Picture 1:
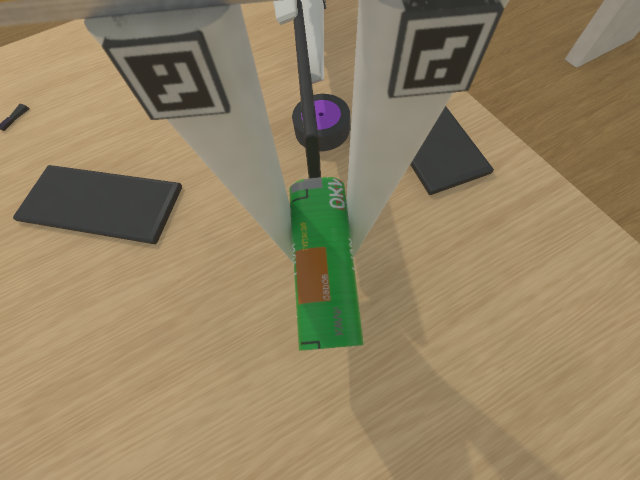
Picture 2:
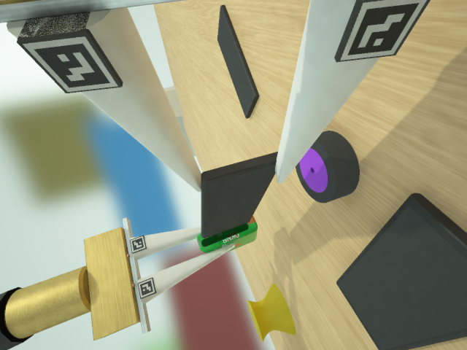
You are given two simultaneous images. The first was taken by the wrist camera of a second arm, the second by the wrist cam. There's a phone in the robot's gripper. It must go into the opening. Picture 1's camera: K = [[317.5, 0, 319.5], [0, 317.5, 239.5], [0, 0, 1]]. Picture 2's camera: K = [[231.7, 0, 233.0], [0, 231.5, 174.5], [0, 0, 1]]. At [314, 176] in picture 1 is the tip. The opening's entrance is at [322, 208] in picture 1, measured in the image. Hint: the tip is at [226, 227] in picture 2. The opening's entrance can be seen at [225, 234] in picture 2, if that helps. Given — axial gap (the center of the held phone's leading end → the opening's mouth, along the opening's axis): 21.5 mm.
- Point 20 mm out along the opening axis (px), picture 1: [319, 174]
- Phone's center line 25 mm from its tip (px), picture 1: [311, 144]
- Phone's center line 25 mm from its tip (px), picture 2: [228, 220]
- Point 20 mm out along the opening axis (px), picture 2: [223, 231]
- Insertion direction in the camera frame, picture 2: [0.07, 0.43, 0.90]
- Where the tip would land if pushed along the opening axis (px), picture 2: [227, 231]
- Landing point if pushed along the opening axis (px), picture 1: [318, 212]
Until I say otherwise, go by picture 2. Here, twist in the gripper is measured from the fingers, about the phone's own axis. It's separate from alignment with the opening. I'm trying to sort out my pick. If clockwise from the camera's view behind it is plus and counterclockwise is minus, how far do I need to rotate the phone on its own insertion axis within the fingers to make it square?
17°
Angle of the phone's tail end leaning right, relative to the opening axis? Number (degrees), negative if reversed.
11
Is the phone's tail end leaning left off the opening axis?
No
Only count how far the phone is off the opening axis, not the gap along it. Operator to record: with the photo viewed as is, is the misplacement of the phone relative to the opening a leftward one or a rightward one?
Rightward
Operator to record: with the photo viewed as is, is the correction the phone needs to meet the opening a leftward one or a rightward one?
Leftward
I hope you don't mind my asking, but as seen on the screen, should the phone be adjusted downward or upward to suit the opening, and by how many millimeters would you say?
Downward, 3.8 mm
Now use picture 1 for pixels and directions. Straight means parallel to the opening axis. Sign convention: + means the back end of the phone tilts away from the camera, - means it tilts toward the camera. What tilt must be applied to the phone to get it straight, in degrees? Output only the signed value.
-12
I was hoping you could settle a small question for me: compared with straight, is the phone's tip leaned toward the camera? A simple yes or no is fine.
Yes
